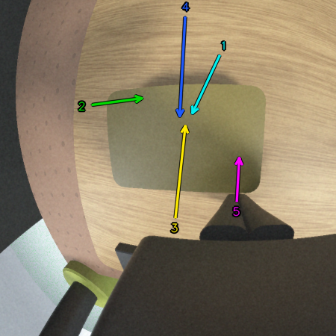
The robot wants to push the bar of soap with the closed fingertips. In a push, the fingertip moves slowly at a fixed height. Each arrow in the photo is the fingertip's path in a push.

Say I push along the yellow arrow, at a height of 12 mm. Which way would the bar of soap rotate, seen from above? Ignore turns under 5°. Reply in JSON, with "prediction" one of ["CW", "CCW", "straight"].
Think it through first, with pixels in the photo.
The push goes from (175, 217) to (185, 126).
In the photo, it goes mostly up.
The center of mass is at (183, 136).
The push's line passes through the center of mass.
Pushing up, through the center of mass, slides it with almost no turn.
Answer: {"prediction": "straight"}
